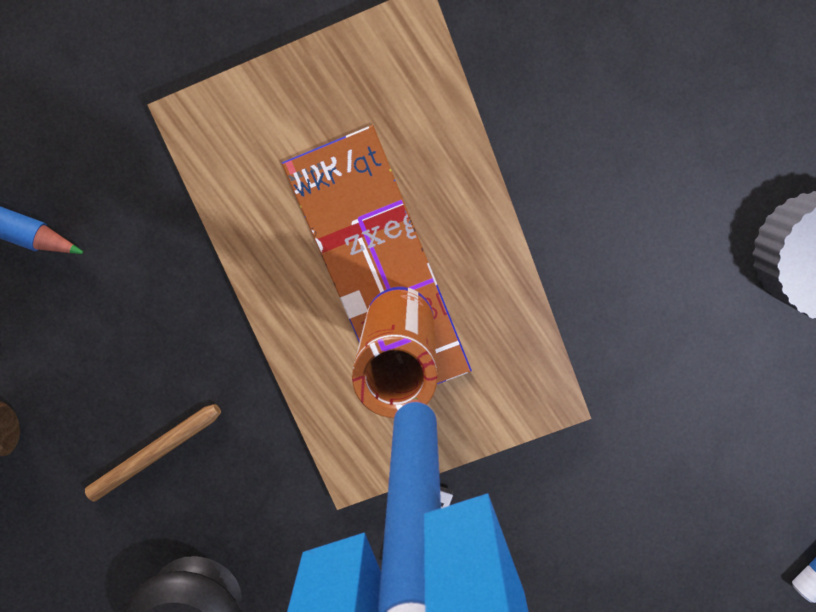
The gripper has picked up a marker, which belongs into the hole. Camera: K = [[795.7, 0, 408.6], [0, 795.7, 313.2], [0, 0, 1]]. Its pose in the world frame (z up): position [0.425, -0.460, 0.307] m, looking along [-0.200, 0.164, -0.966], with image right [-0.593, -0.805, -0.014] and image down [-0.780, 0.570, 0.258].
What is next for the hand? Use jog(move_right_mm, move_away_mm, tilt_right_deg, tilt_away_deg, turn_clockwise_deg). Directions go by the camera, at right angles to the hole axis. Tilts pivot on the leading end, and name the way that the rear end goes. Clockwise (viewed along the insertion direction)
jog(-6.5, -1.8, 0, 0, 0)
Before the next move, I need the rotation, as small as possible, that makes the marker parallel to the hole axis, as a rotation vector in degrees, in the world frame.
[0, 0, 0]
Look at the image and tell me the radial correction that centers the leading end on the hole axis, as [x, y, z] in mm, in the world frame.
[5.5, 3.9, 0.0]
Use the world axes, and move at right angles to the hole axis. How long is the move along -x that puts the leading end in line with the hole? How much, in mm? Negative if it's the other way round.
-5
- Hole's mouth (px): (394, 378)
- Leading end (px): (415, 399)
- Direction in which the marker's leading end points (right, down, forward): [0.01, -0.26, 0.97]
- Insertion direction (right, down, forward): [0.01, -0.26, 0.97]
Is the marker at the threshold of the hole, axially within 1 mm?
No
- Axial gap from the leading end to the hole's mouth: 12 mm
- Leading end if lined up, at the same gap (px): (393, 392)
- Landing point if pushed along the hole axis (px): (415, 385)
